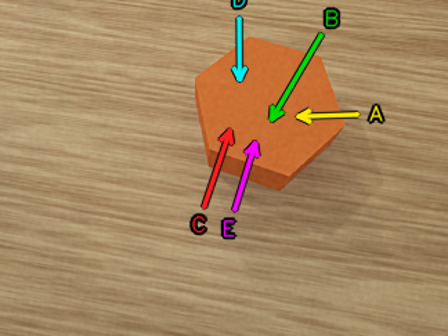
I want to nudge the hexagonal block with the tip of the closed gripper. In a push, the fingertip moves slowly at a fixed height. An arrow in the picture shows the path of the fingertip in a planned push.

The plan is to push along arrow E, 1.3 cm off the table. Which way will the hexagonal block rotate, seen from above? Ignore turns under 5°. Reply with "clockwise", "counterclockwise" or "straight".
straight
